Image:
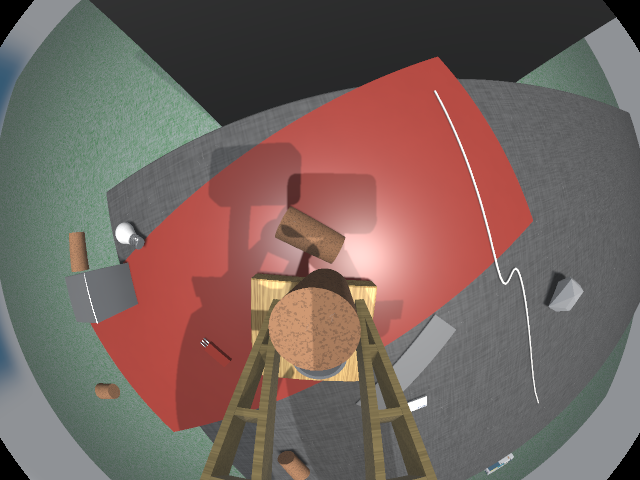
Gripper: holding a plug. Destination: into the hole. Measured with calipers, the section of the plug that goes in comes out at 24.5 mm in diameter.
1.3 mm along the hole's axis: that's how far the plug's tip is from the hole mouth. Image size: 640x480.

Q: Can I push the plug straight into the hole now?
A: No. Swing the plug's back end 5.4° right and 2.4° to the far side, pivoting on its tip. Shift the plug 4 mm left and 37 mm to the far side. Then guide it straight in.
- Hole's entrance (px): (319, 358)
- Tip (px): (324, 292)
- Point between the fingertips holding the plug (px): (318, 307)
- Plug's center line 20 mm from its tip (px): (321, 305)
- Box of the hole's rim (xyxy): [295, 338, 343, 376]
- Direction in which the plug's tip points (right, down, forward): [0.09, -0.04, 0.99]
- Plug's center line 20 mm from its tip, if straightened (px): (326, 307)
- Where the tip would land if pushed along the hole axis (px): (324, 291)
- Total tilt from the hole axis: 5.9°
